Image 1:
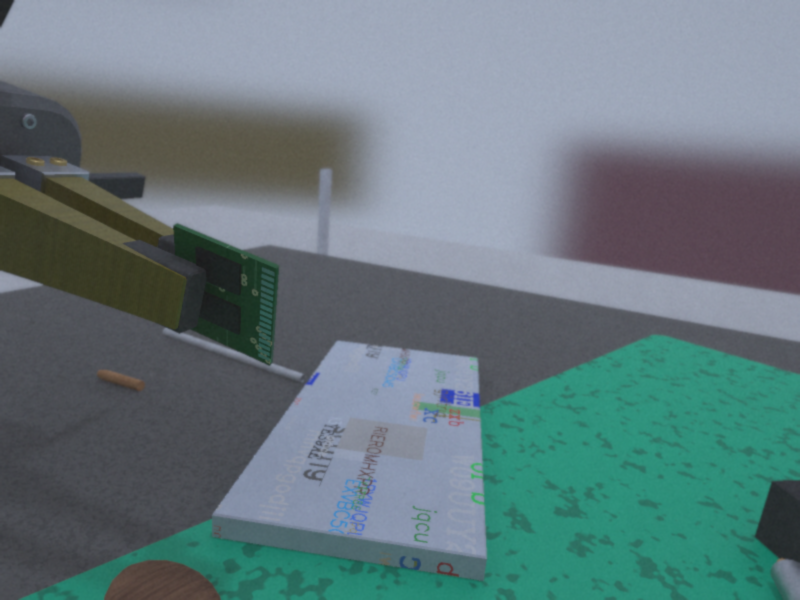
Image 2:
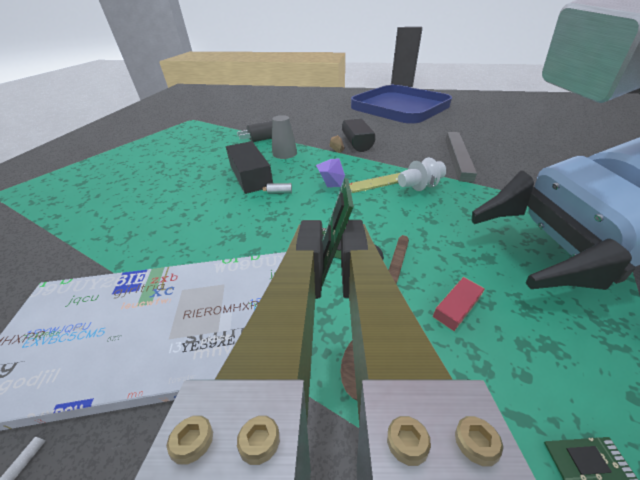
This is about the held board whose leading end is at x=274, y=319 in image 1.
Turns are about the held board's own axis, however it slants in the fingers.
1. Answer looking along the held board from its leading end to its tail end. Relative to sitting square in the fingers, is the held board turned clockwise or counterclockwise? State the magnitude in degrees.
counterclockwise, 19 deg
